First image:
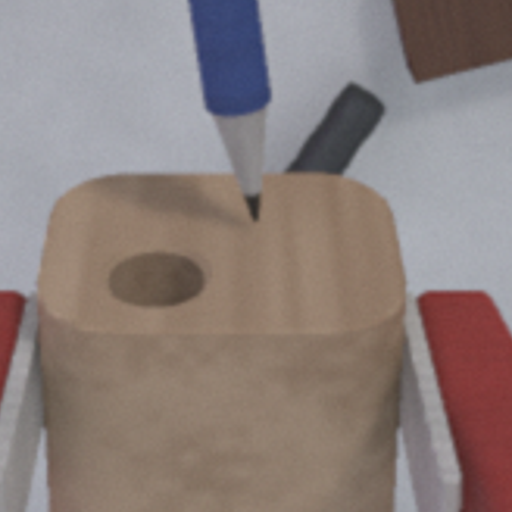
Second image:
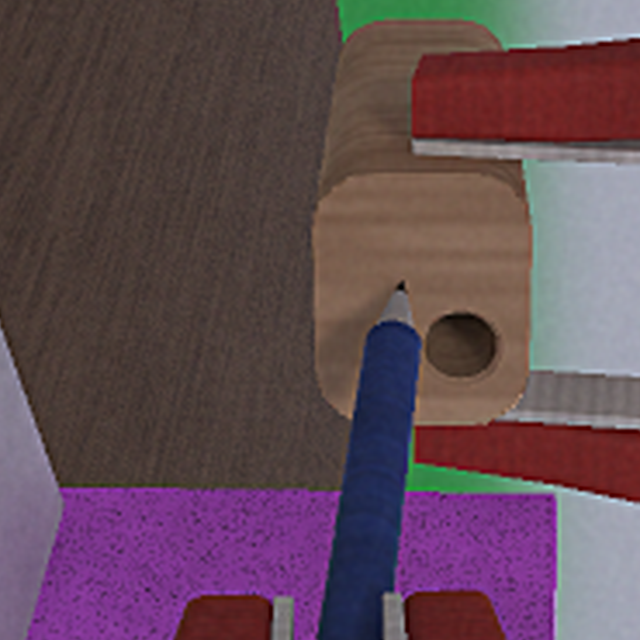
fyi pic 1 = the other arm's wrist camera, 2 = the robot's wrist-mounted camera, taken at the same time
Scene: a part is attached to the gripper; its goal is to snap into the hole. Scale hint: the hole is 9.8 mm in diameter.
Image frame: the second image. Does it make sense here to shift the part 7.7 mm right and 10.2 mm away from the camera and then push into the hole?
Not yet. Tilt the part's rear end 4 degrees right and 8 degrees toward the camera, pivoting on its leading end. Then make that move, and guide it straight in.
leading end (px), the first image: (255, 219)
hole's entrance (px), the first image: (156, 273)
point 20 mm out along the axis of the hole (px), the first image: (152, 96)
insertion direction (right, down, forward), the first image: [0.00, 0.93, 0.37]
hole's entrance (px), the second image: (460, 348)
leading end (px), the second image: (401, 283)
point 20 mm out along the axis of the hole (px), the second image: (463, 424)
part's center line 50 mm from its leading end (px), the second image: (365, 545)
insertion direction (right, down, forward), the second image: [0.05, -0.36, 0.93]
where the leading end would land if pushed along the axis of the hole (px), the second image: (401, 278)
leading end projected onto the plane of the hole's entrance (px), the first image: (255, 230)
